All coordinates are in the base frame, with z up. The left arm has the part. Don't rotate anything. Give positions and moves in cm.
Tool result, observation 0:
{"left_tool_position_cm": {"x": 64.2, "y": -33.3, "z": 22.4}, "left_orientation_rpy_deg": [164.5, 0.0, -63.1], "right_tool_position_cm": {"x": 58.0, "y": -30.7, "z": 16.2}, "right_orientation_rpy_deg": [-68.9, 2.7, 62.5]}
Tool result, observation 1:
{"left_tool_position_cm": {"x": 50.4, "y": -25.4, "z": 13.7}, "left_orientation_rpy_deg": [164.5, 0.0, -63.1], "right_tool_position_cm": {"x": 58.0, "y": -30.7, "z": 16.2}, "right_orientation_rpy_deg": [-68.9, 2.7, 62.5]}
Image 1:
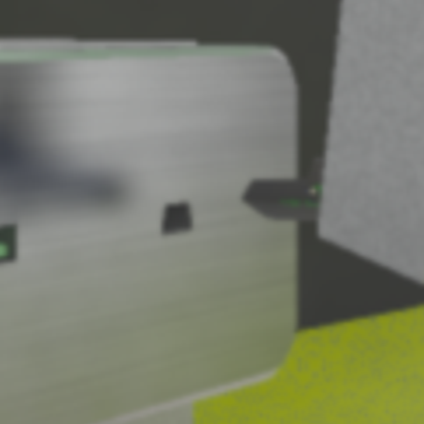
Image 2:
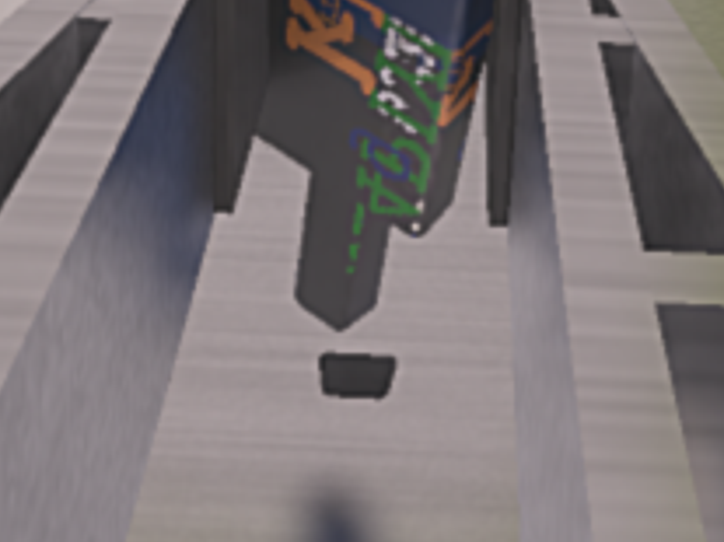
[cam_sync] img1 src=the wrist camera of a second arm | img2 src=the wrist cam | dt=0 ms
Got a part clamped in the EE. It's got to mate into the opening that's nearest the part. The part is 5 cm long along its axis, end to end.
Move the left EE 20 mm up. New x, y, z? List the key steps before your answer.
Now at {"x": 50.4, "y": -25.4, "z": 13.7}
Move by {"x": 0.0, "y": 0.0, "z": 2.0}
x: 50.4 + 0.0 = 50.4
y: -25.4 + 0.0 = -25.4
z: 13.7 + 2.0 = 15.7
Answer: {"x": 50.4, "y": -25.4, "z": 15.7}
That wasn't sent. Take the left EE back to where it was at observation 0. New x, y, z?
{"x": 64.2, "y": -33.3, "z": 22.4}
